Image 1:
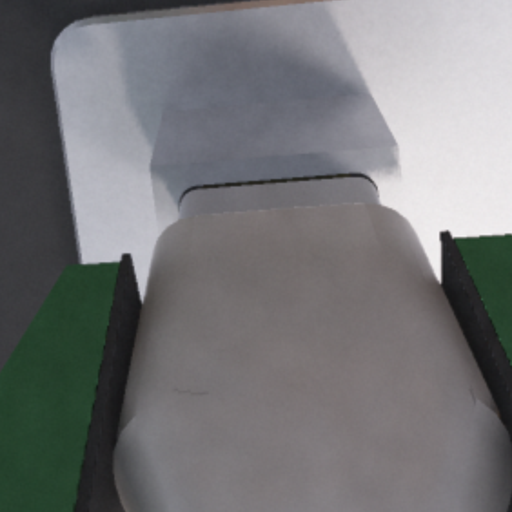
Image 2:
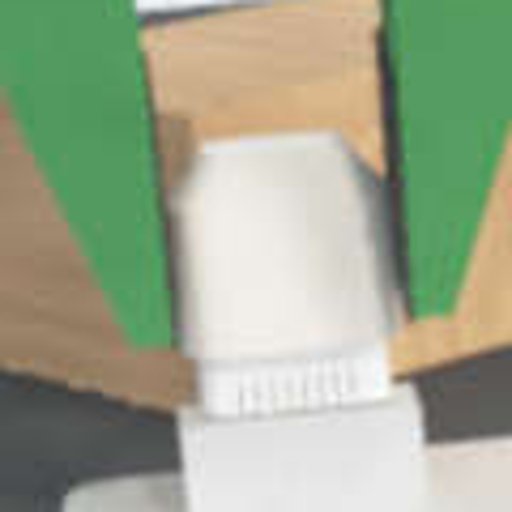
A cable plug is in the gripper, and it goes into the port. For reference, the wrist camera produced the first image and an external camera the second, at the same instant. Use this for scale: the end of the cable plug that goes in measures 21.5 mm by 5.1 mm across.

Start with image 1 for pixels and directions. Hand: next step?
It's lined up and straight, so push it straight in.

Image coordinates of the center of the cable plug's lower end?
[277, 203]

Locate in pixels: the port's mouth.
[277, 203]

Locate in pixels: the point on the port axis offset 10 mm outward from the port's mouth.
[286, 277]

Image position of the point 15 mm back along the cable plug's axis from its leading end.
[292, 328]

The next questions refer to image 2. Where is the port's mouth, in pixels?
[297, 406]

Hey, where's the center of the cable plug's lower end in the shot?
[297, 405]

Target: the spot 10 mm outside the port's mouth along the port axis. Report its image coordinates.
[289, 323]

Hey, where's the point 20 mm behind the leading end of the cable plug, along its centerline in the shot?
[280, 236]

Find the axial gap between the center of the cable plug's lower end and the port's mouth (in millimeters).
0.2

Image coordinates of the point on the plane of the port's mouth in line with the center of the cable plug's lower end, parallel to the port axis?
[297, 406]

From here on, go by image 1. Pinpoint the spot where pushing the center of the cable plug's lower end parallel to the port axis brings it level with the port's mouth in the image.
[277, 202]
